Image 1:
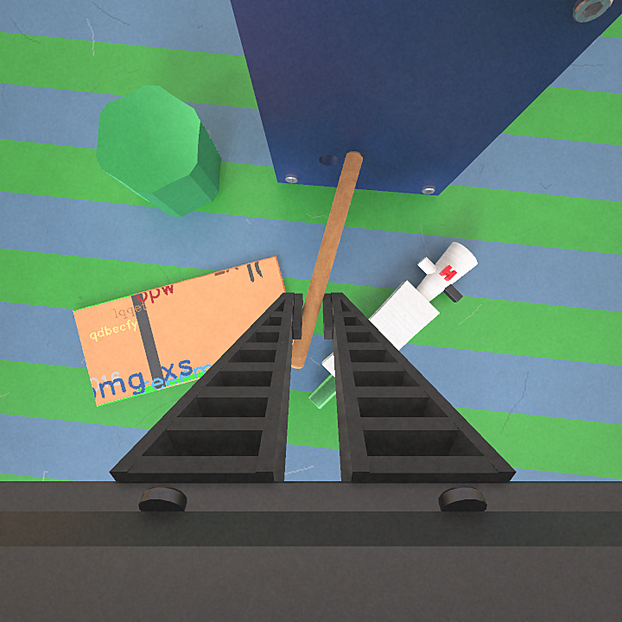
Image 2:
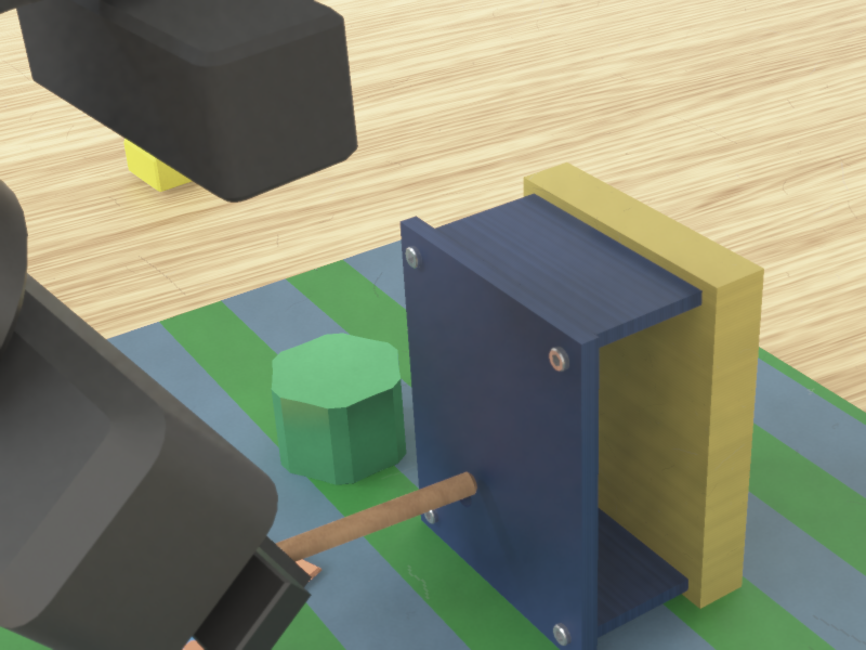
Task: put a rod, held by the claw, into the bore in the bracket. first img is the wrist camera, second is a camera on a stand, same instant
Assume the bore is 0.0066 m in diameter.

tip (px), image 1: (355, 154)
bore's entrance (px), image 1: (329, 160)
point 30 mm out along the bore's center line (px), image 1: (321, 259)
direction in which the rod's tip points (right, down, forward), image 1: [0.27, -0.96, -0.07]
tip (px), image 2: (473, 481)
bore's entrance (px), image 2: (462, 492)
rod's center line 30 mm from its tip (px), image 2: (335, 533)
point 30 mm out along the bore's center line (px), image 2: (338, 548)
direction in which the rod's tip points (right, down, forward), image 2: [0.92, -0.32, 0.25]
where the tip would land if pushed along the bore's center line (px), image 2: (479, 479)
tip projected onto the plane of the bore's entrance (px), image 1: (355, 148)

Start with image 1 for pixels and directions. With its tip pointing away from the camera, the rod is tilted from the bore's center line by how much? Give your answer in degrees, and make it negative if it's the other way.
-5

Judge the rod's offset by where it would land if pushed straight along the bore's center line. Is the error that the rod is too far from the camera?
No

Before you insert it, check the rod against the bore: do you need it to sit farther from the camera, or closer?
Farther

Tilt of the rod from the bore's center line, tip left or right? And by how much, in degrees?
right, 11°

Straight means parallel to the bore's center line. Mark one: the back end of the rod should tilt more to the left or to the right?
right

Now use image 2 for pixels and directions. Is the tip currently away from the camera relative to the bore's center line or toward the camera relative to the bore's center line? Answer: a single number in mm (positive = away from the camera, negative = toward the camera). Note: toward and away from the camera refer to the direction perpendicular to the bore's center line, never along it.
-10.3
